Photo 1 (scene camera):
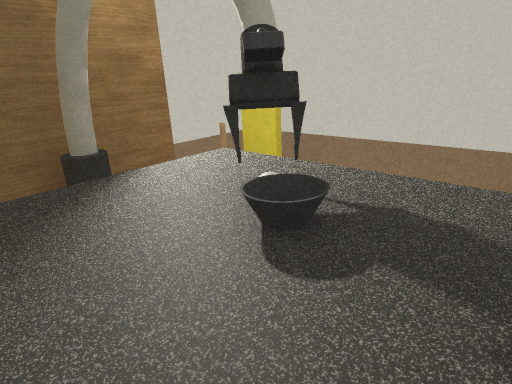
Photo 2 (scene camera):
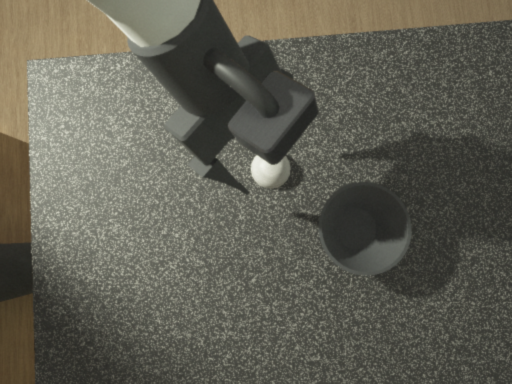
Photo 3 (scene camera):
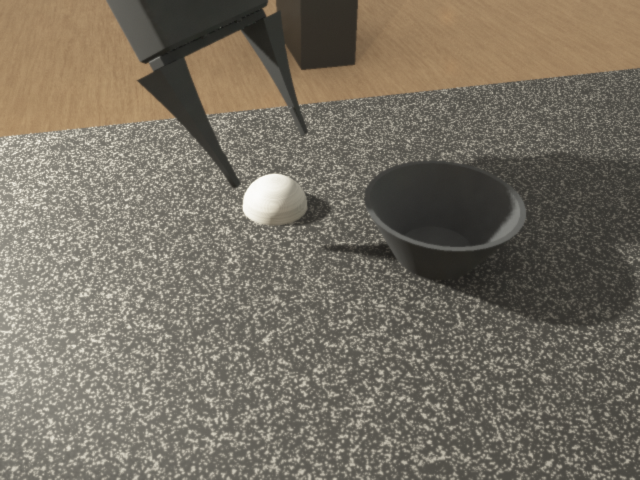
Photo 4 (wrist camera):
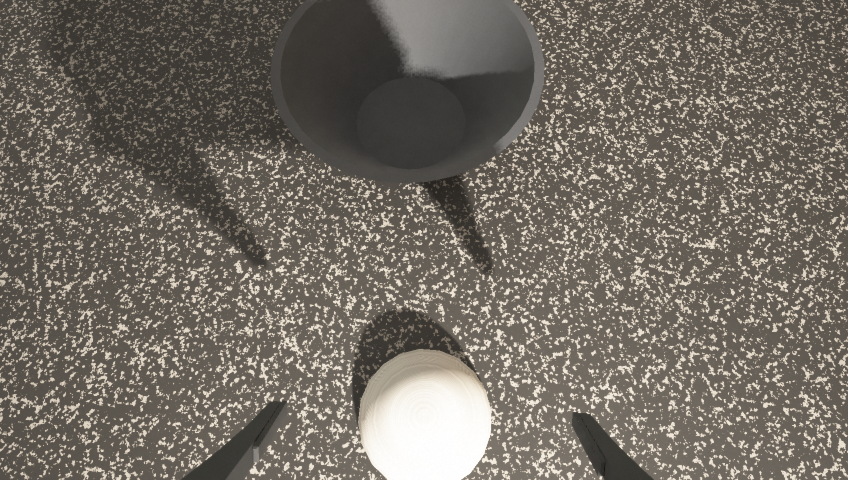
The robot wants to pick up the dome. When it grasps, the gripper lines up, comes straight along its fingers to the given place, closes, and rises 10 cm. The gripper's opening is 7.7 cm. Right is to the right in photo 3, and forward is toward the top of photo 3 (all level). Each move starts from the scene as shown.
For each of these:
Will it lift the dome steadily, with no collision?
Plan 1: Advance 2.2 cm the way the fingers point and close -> No
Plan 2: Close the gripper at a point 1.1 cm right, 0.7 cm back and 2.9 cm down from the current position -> No
